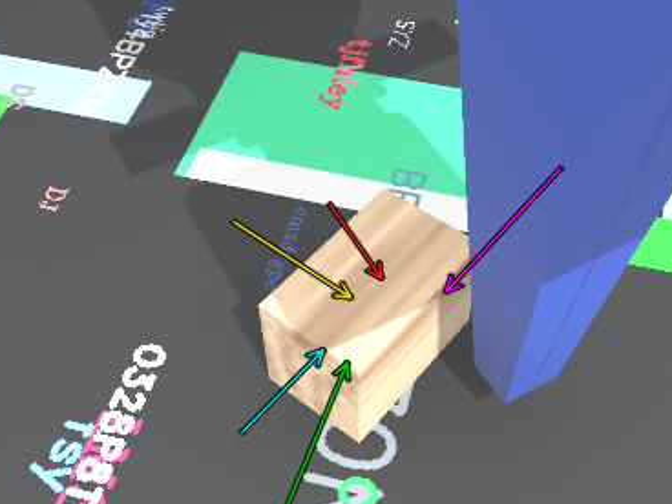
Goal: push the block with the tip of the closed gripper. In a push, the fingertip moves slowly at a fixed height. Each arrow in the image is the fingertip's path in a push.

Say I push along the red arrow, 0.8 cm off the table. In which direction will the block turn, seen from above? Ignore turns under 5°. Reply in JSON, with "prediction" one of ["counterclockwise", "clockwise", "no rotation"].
{"prediction": "clockwise"}
